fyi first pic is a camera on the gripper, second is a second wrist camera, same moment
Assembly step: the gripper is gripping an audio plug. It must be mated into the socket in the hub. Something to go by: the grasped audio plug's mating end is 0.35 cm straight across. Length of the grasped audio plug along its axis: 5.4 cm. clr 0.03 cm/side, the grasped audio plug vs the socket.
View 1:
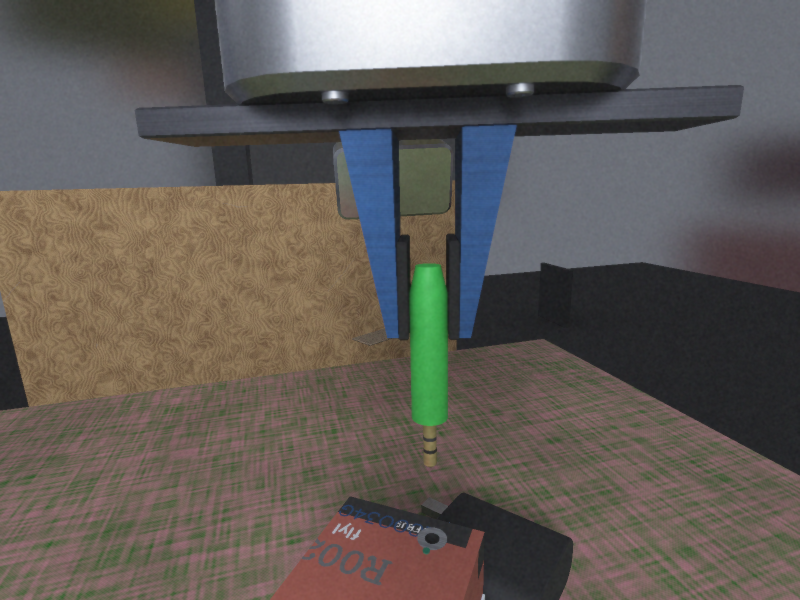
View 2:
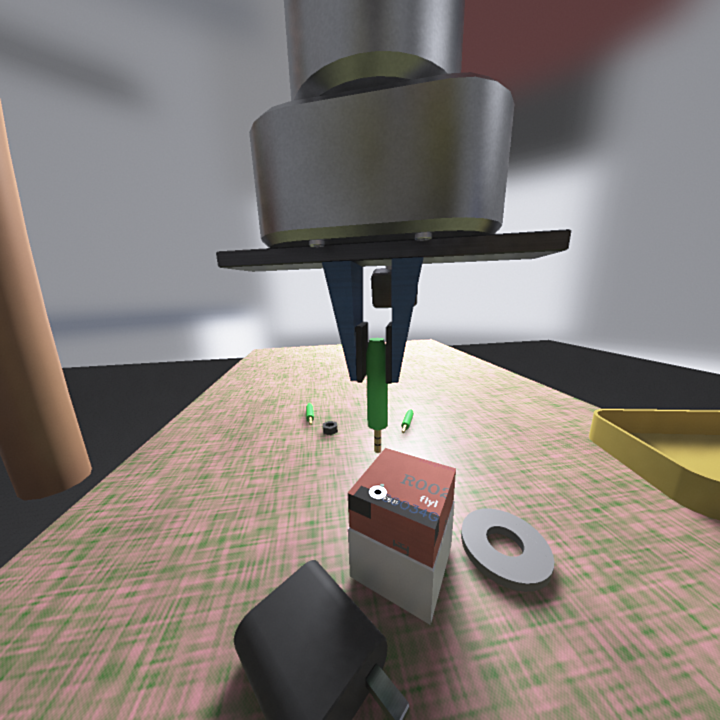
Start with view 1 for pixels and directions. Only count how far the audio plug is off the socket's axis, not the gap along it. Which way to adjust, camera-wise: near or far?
Near.
